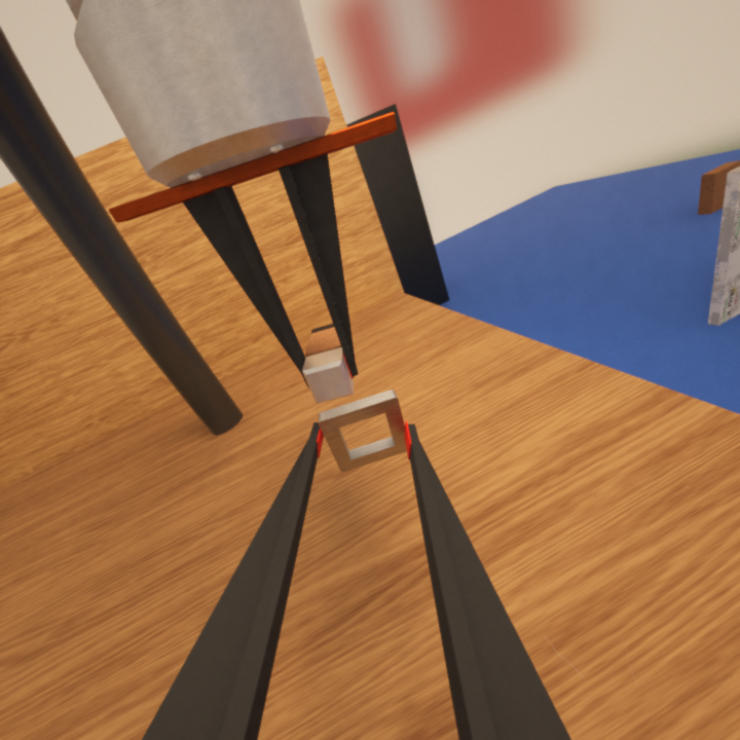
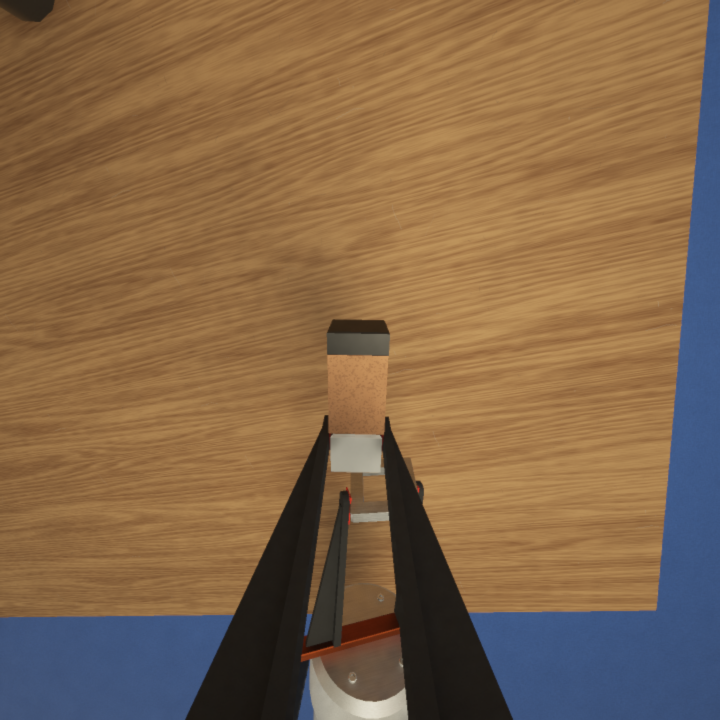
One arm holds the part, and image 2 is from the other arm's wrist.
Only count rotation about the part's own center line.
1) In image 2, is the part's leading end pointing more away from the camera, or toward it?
toward
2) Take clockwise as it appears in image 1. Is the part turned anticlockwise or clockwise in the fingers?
anticlockwise
